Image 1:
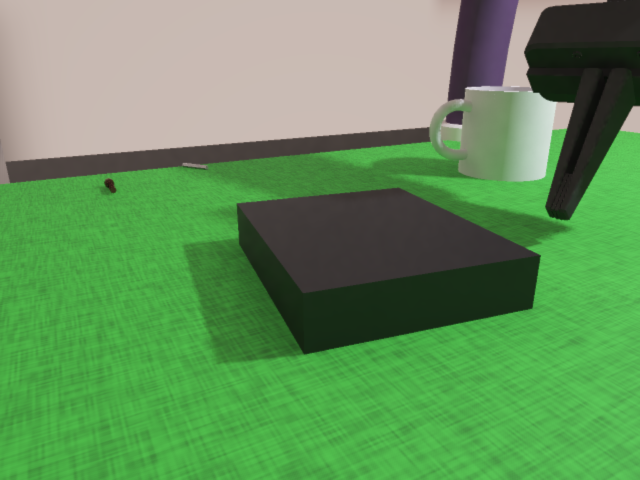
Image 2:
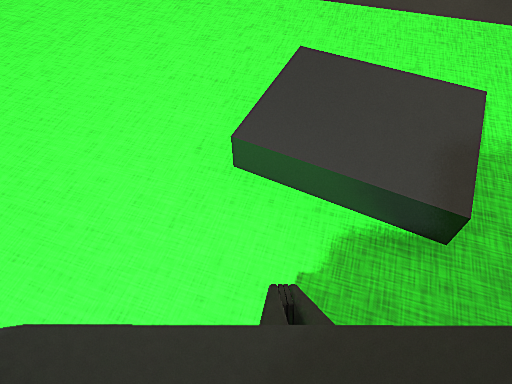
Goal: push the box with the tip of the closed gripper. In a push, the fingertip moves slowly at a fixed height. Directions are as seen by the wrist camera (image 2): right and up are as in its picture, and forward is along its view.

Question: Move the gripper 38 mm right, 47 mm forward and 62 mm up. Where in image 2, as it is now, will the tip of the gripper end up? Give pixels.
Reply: (344, 160)

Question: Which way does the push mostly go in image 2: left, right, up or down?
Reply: up

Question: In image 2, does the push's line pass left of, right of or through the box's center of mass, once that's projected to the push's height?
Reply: Through it

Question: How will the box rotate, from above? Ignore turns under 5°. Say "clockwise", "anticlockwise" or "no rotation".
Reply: no rotation

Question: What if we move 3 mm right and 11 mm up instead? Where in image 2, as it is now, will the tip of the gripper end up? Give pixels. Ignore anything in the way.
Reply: (289, 271)

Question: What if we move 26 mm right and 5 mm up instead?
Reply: (346, 286)
